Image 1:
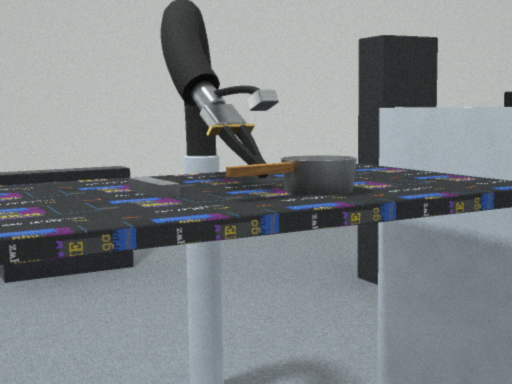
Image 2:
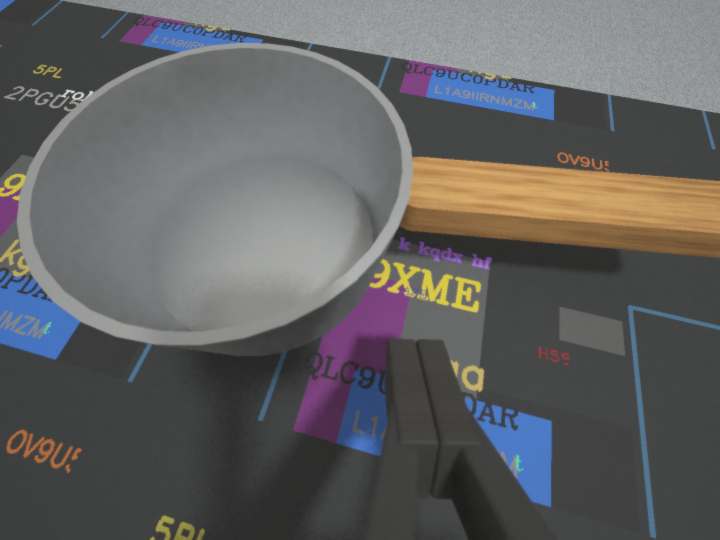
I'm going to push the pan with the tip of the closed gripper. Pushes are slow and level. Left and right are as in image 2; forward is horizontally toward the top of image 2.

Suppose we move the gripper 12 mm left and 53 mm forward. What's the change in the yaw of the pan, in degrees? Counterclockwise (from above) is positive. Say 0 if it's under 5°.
18
